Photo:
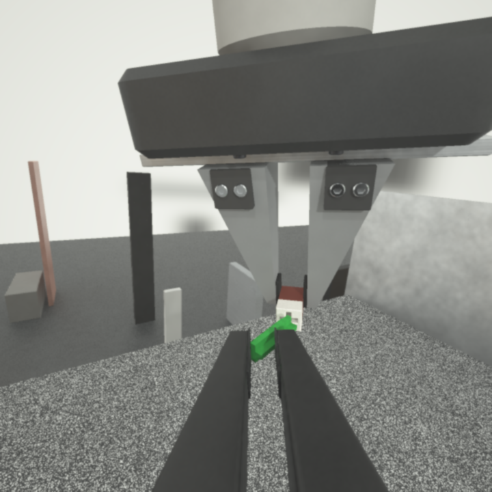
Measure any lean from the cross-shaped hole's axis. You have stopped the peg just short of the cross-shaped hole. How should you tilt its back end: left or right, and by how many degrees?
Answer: Right, 28°
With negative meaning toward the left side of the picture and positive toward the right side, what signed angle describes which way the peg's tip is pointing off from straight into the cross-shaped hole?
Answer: +28°
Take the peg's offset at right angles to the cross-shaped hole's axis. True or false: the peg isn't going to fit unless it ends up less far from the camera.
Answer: False
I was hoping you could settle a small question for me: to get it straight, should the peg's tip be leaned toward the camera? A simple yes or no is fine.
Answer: No
